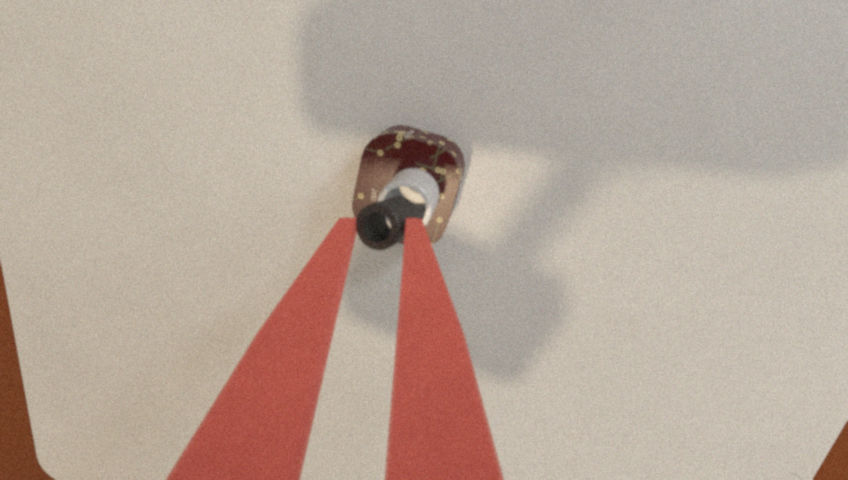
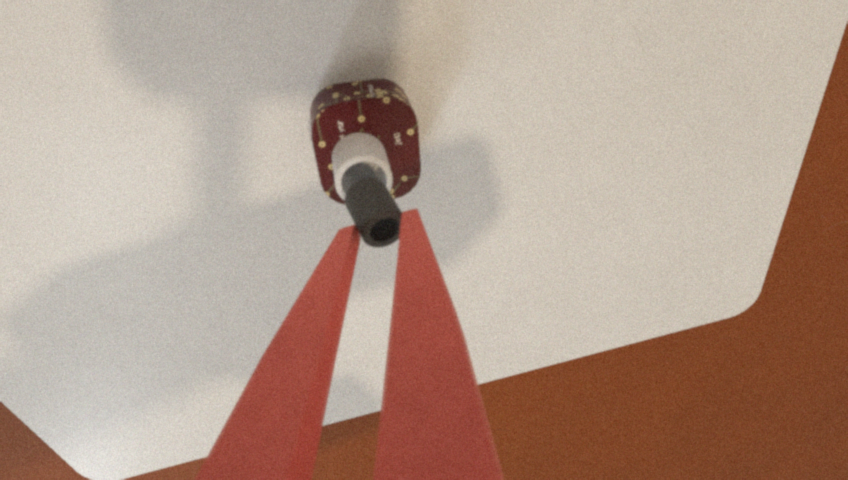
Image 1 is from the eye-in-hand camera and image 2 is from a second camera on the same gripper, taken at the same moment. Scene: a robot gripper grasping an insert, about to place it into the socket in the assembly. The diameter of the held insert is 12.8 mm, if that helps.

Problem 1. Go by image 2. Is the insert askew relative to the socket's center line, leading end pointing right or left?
Left

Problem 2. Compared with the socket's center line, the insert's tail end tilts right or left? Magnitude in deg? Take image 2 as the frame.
Right, 11 degrees

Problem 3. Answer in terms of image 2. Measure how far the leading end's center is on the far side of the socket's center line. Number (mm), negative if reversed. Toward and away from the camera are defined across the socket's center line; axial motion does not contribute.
-0.1

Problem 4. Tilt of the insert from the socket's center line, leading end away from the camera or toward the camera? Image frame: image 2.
Toward

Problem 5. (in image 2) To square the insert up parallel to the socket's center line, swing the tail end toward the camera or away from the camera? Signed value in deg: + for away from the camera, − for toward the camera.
-7
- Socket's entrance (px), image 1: (403, 208)
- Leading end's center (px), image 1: (398, 217)
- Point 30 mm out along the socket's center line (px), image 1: (379, 245)
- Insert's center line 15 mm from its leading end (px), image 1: (377, 226)
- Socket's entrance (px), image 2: (364, 182)
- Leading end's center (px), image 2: (366, 196)
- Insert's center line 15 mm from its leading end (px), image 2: (384, 228)
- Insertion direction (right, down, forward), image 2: [-0.19, -0.58, 0.79]
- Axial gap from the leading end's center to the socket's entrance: 8.3 mm
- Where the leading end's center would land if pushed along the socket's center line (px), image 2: (363, 182)
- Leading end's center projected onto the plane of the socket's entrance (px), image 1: (404, 208)

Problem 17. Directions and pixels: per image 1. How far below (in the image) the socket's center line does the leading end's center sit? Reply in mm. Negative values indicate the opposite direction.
0.1
